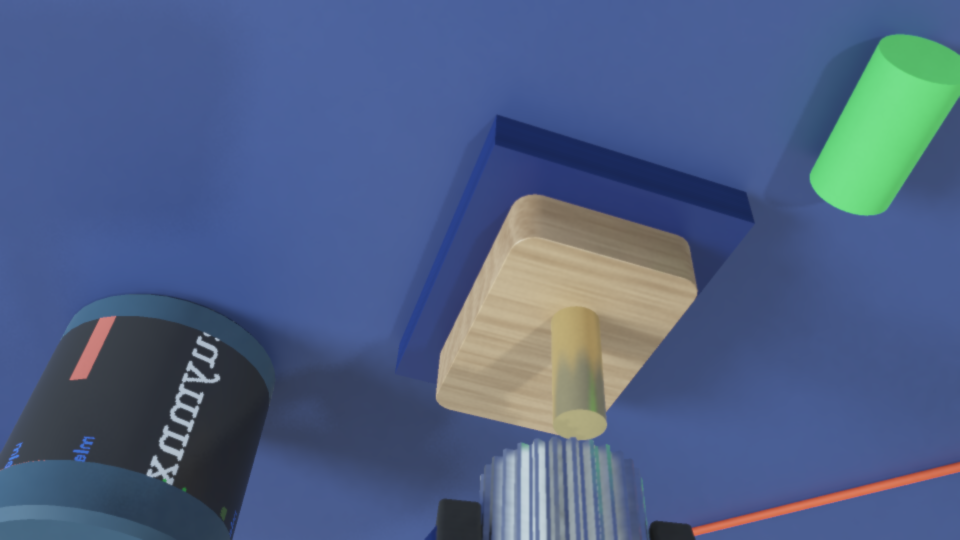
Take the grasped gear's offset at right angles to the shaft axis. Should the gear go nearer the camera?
No

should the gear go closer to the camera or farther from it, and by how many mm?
farther from the camera, 2 mm

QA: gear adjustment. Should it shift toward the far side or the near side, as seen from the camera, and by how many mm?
Far side, 2 mm

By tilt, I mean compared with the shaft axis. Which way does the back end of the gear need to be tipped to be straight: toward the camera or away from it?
The back end needs to be tipped away from the camera.

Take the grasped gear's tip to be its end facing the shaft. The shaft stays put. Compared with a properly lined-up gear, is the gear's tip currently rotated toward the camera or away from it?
The tip is rotated 2° away from the camera.

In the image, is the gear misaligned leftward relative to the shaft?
Yes

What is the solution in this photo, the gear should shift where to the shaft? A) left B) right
B
